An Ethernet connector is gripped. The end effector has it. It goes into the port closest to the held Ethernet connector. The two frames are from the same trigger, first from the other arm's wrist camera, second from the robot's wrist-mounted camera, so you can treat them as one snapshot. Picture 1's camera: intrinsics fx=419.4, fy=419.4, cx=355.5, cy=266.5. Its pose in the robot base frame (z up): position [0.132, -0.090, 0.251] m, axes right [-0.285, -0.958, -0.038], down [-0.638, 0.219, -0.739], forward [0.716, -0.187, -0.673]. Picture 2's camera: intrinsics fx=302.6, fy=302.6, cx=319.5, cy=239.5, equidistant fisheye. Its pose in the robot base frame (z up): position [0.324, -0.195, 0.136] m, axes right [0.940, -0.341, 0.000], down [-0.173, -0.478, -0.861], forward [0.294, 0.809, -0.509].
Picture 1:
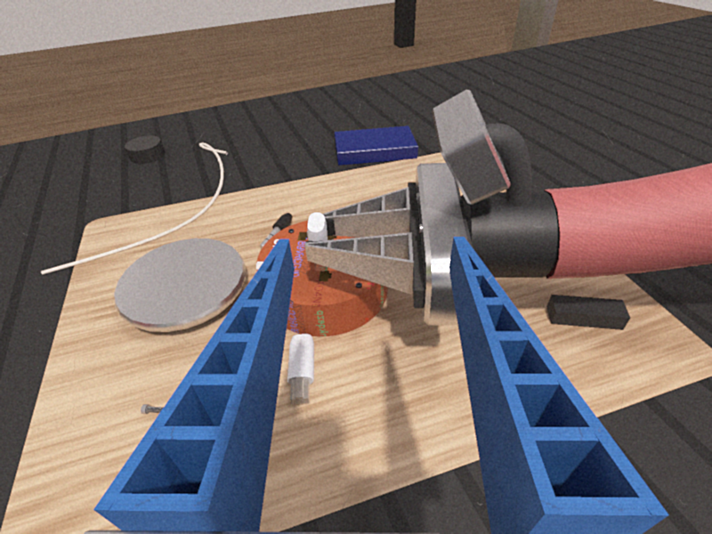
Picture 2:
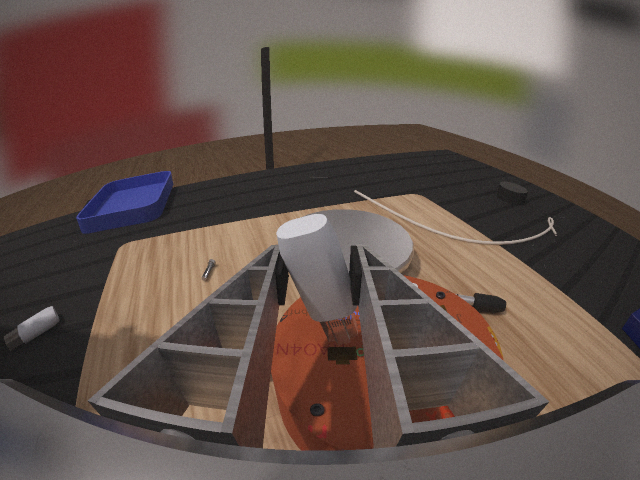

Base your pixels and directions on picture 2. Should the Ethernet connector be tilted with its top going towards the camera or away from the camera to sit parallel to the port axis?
away
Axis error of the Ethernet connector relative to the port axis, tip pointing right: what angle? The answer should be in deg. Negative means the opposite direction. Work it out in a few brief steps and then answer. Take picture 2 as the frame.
Tip at (343, 332)
50 mm back along its center line: (302, 228)
If it were straight, that would be at (350, 216)
The difference has a component of 46.9 px left
At about 3.44 px/mm, that's 46.9 / 3.44 = 13.6 mm
Its top leans asin(13.6 / 50) = 16° that way, so its tip points right
Final answer: 16
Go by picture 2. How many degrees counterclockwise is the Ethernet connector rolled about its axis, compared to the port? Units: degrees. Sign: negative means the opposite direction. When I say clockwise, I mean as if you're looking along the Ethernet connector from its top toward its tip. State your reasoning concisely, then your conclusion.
Across its tip, its midline runs from (328, 335) to (357, 329)
Matched to the port, that would run from (328, 335) to (357, 329)
So it's rolled about 0°
Final answer: 0
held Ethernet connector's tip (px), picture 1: (320, 264)
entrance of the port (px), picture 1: (324, 275)
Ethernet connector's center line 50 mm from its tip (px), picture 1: (316, 223)
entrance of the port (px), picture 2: (342, 353)
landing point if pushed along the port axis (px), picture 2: (341, 351)
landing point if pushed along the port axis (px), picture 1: (322, 275)
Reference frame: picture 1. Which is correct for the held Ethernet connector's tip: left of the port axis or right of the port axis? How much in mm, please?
left, 1.3 mm
